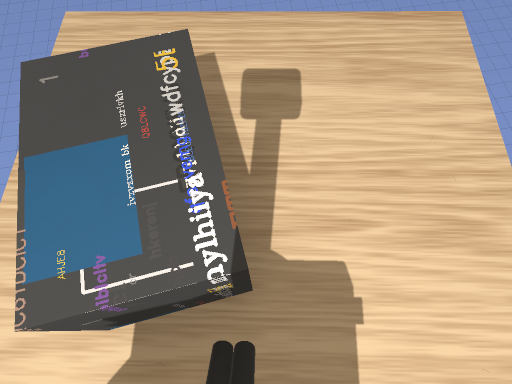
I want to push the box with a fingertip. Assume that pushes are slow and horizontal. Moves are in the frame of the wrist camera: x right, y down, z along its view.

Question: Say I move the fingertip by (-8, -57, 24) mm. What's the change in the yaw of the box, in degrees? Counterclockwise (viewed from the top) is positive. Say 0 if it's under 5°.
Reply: 19

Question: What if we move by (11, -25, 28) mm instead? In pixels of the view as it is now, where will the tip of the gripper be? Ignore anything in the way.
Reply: (260, 267)

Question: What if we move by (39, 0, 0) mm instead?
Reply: (338, 351)

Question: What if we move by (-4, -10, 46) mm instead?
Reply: (232, 289)
